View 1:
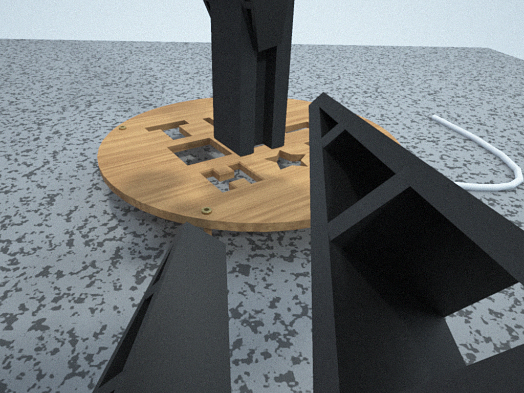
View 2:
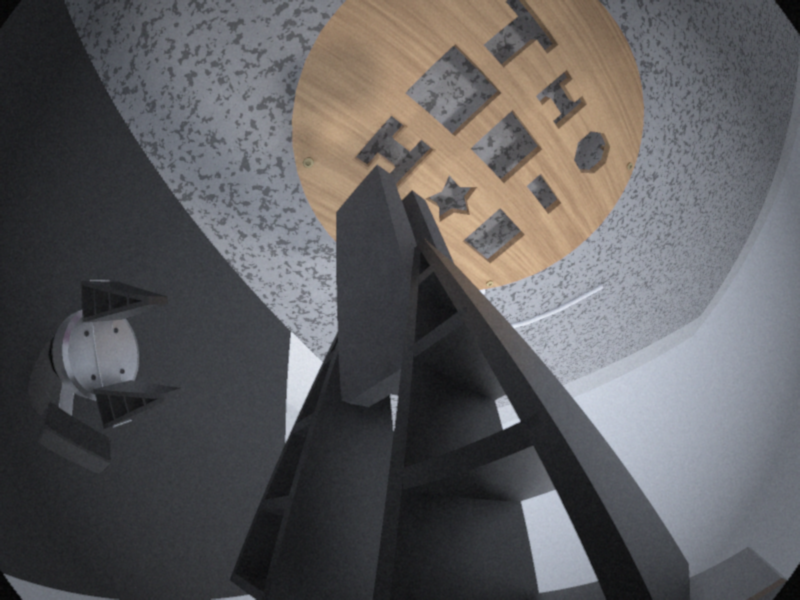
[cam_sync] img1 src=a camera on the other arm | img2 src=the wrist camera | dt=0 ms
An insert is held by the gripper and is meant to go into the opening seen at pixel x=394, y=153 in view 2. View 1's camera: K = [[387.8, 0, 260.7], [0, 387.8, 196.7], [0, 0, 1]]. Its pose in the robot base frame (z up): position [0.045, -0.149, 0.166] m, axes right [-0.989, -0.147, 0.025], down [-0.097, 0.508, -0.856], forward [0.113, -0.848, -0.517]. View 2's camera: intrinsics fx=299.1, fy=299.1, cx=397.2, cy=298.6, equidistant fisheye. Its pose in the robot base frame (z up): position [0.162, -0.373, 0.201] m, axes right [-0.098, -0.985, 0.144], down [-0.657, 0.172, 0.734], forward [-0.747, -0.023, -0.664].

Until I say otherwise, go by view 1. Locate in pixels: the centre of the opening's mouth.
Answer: (231, 175)
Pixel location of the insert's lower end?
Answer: (248, 143)
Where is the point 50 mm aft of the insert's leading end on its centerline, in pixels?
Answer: (250, 62)
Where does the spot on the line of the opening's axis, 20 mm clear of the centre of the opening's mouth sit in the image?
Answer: (231, 149)
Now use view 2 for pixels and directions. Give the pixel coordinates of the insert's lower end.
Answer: (380, 204)
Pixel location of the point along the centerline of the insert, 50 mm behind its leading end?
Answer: (395, 269)
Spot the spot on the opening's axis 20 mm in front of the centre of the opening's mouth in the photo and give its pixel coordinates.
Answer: (399, 166)
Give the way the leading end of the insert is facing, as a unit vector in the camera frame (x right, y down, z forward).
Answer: [-0.16, -0.74, 0.66]
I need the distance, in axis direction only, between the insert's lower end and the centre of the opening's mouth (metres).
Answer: 0.0316 m
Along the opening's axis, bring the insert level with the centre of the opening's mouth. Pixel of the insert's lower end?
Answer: (375, 178)
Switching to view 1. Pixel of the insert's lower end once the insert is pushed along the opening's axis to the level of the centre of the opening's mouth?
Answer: (248, 186)
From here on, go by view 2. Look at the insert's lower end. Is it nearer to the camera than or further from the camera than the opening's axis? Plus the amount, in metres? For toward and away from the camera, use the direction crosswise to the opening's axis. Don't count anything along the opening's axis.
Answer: Further, 0.0124 m
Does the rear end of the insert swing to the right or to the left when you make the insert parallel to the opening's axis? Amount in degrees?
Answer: Left, 1°
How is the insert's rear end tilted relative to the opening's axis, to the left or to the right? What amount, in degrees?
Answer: Right, 1°
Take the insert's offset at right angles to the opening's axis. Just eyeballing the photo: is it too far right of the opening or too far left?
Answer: It's too far left.
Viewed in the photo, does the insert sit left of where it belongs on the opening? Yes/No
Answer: Yes
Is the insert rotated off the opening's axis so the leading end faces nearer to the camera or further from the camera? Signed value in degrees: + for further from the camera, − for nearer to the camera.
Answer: -1
